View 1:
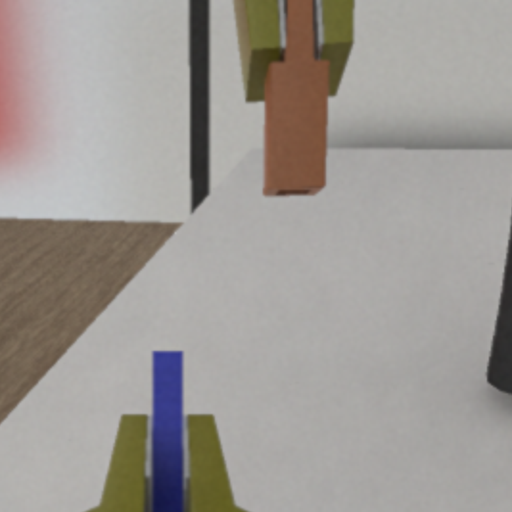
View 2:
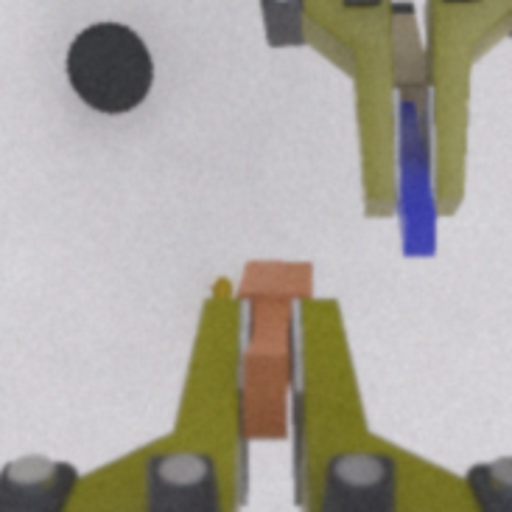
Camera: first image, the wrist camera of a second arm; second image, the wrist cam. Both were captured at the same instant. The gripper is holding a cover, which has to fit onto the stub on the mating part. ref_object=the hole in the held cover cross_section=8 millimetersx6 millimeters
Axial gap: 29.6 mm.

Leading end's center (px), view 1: [293, 192]
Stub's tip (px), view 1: [167, 354]
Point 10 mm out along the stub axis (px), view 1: [167, 303]
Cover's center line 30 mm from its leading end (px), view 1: [297, 16]
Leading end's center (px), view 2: [278, 300]
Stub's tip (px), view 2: [420, 237]
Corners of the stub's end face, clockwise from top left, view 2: [404, 217], [437, 216], [435, 256], [403, 257]
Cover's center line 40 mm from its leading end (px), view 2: [267, 383]
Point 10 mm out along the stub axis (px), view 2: [424, 264]
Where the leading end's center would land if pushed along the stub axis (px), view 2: [284, 215]
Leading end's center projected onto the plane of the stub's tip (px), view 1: [294, 349]
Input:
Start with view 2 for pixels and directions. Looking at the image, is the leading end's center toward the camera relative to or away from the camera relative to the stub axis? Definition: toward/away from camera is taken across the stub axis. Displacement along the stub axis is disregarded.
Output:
Toward
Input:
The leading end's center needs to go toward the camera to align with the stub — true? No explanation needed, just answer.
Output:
No
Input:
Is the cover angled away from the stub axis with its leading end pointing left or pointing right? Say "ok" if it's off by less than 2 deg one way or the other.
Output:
ok
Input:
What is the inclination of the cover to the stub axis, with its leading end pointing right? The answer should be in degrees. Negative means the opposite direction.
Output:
-1
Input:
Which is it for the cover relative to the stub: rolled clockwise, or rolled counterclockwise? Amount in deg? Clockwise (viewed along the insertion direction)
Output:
Clockwise, 2 deg
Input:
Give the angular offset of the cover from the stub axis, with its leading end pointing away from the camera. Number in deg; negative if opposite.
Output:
16
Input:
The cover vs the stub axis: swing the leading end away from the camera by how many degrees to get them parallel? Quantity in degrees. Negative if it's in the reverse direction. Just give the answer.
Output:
-16
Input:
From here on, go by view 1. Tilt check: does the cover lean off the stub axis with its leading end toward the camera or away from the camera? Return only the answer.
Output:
Away
